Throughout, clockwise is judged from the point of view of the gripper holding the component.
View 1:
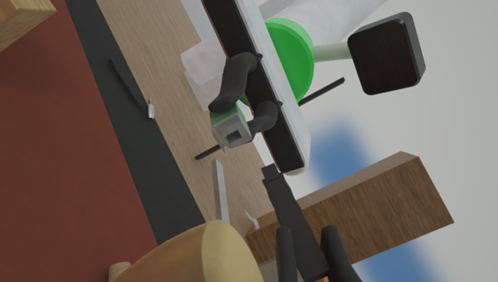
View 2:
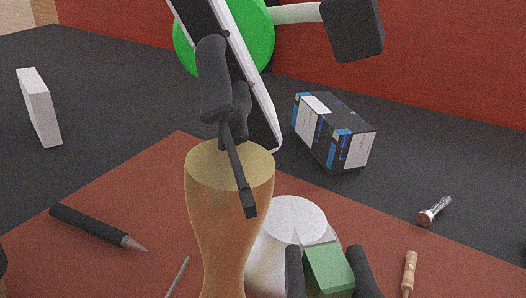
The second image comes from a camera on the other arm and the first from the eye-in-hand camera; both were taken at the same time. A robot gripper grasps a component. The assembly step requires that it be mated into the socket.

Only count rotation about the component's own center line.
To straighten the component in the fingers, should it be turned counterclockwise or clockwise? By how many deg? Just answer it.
18° clockwise
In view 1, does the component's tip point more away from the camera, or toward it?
away
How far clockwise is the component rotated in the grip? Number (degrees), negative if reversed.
-18
